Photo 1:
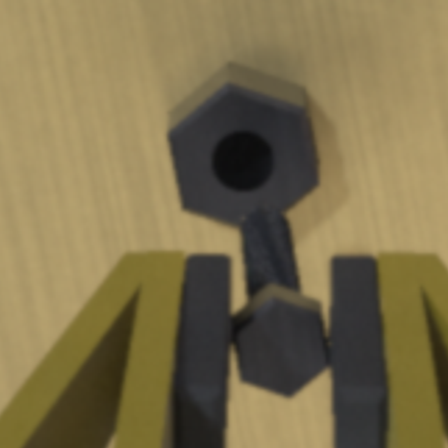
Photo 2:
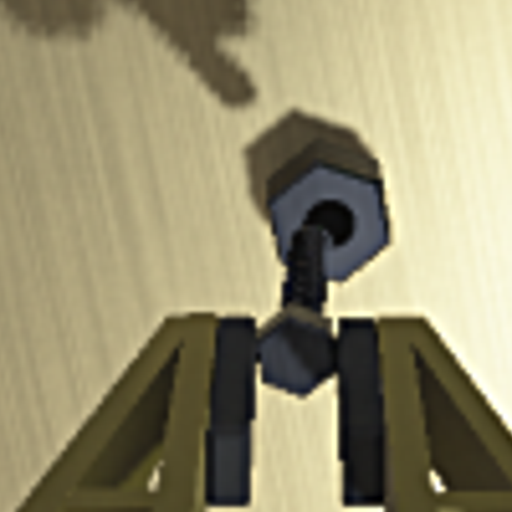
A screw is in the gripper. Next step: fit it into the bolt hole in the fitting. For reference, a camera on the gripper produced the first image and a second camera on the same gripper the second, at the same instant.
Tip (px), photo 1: (265, 229)
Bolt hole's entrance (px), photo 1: (243, 161)
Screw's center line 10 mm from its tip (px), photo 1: (273, 287)
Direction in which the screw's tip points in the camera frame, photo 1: [-0.06, -0.14, 0.99]
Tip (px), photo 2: (310, 244)
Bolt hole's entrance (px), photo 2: (329, 224)
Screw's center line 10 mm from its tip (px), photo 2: (303, 300)
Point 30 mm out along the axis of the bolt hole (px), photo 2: (336, 401)
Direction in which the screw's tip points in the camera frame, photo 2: [0.04, -0.21, 0.98]
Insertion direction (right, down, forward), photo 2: [-0.01, -0.21, 0.98]
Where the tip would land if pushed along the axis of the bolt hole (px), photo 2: (310, 203)
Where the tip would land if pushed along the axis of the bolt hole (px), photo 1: (266, 186)
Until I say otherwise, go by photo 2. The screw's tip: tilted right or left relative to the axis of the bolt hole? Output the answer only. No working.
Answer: Right
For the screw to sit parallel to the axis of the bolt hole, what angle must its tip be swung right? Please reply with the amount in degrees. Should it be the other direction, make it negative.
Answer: -3
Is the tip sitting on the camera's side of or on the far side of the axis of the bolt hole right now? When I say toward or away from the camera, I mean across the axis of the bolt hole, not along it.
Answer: Camera's side
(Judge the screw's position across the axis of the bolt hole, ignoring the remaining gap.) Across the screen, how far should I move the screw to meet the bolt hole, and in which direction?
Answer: 1.4 mm to the right
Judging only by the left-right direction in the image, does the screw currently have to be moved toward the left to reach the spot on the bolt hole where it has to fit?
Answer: No
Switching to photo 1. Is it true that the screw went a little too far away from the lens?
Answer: Yes
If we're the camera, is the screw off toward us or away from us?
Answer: away from us
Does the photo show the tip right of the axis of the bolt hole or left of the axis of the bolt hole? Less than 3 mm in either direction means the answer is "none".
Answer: none
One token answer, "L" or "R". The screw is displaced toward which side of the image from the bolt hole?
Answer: R
